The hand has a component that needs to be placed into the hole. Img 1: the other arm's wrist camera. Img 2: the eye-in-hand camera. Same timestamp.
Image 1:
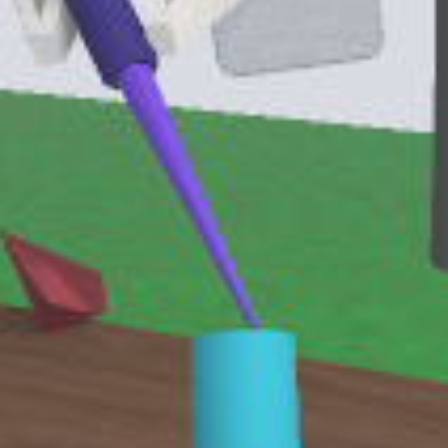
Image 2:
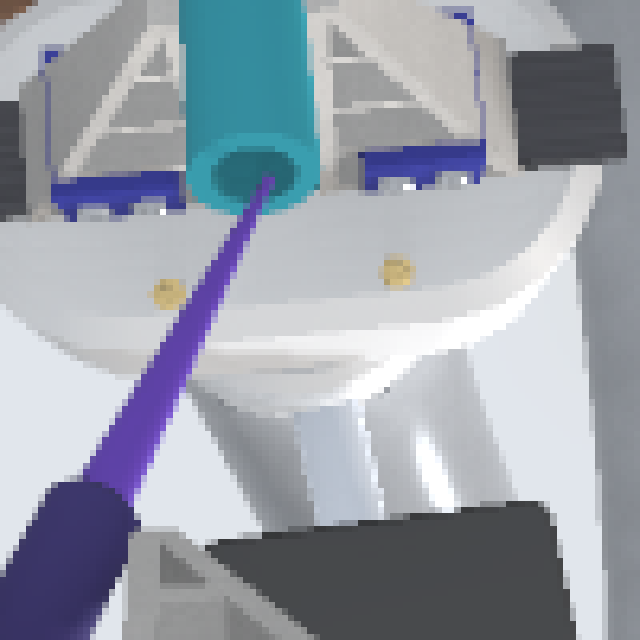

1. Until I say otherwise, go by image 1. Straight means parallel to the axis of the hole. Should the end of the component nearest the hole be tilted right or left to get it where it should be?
left
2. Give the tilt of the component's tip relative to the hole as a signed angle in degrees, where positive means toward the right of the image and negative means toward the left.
+22°
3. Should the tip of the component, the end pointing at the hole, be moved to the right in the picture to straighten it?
No
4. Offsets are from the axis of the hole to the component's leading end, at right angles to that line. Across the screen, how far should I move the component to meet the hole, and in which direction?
2 mm to the left
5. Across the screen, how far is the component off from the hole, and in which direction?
2 mm to the right
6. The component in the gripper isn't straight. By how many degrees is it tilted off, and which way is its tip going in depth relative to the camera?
10°, tip toward the camera
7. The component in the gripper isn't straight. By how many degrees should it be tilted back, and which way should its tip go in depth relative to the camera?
10°, tip away from the camera
